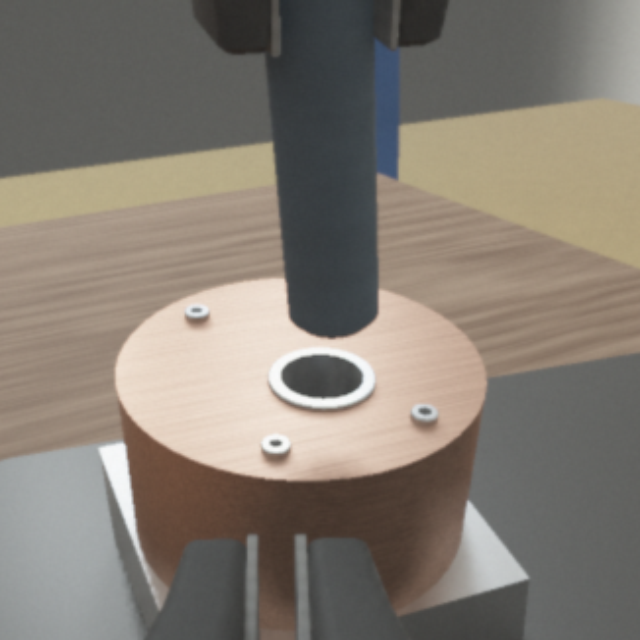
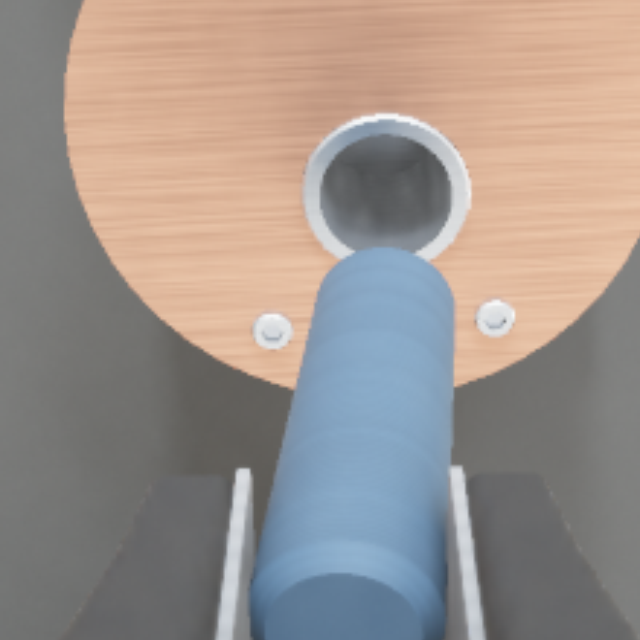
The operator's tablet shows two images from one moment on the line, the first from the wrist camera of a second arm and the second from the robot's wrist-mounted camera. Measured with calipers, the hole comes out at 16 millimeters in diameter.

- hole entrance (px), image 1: (322, 375)
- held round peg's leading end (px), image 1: (334, 320)
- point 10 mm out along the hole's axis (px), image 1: (323, 329)
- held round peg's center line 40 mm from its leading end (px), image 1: (321, 79)
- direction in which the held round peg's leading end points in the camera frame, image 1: [0.03, 0.75, 0.66]
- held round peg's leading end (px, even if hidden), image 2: (386, 304)
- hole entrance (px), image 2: (386, 198)
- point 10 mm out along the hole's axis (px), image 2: (388, 232)
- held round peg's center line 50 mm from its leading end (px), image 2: (349, 588)
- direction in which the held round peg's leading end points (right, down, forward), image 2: [0.01, -0.53, 0.85]
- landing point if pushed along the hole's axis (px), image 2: (383, 246)
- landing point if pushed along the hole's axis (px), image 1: (331, 394)
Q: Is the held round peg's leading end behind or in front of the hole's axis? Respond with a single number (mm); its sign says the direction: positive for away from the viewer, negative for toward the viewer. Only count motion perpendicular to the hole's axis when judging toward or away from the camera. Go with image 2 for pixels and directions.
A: 6
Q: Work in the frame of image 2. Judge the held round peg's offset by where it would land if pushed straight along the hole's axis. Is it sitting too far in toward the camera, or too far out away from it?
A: Too far out away from it
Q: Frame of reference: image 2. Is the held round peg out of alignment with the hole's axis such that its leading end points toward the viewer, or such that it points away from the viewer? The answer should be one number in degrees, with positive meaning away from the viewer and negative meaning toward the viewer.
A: 0
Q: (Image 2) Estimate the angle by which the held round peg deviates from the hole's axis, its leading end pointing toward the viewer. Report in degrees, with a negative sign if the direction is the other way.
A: 0
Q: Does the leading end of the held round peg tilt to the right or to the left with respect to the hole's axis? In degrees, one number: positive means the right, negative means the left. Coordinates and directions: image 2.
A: 5
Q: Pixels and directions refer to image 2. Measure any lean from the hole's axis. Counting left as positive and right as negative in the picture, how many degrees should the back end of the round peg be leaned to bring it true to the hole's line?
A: -5°
